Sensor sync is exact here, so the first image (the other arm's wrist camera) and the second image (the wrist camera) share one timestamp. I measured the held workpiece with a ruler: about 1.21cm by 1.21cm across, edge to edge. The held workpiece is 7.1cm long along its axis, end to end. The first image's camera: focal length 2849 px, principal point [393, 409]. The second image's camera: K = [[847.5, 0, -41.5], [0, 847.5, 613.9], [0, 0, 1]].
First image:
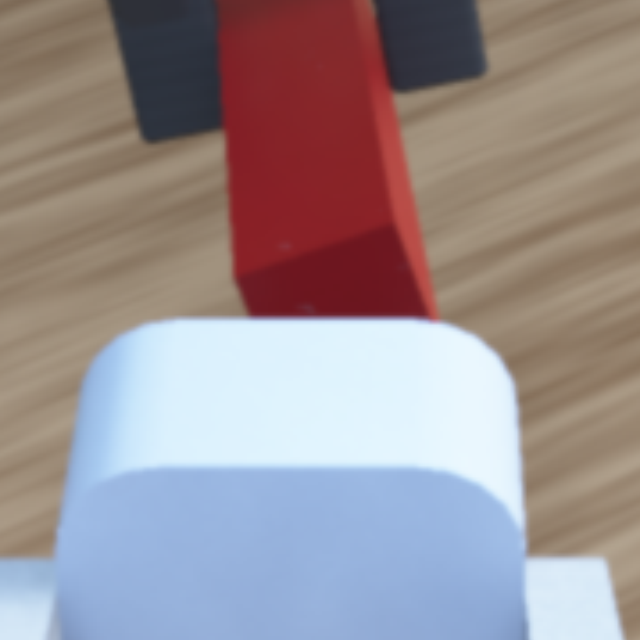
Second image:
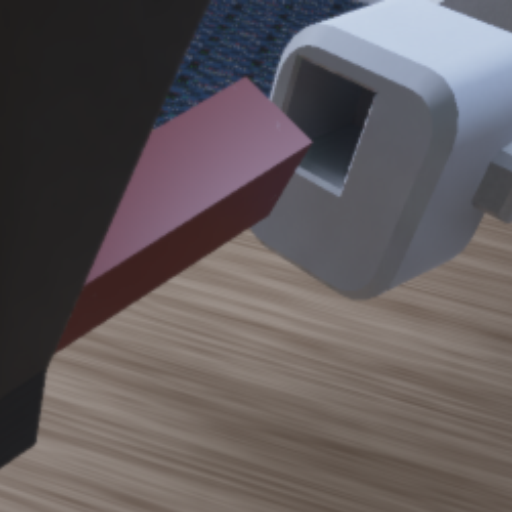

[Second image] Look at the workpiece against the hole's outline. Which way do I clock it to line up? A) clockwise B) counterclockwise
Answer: B
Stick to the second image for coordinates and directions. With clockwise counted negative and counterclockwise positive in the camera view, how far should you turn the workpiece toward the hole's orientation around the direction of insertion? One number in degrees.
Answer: +19°
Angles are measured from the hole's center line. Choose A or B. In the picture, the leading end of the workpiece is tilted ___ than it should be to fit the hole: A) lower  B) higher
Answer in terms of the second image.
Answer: B
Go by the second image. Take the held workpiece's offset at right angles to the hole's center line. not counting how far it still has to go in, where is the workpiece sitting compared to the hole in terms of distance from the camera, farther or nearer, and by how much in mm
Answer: nearer, 1.3 mm
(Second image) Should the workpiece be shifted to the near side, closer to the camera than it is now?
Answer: No
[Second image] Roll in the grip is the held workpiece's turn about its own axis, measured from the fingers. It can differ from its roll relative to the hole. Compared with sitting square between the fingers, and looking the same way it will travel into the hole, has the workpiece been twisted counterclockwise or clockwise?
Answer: clockwise
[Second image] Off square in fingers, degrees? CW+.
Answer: +8°
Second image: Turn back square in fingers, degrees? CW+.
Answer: -8°
